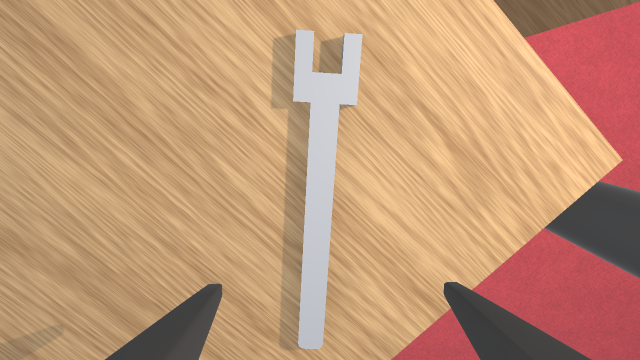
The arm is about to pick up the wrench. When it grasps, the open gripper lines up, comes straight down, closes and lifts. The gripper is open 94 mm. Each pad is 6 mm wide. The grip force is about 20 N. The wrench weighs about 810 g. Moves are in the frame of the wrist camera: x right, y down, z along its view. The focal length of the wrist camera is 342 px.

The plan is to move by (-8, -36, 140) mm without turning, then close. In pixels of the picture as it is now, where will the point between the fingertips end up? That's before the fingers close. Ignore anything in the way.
(317, 192)

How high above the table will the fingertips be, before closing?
20 mm

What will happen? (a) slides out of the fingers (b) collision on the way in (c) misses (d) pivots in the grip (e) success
c
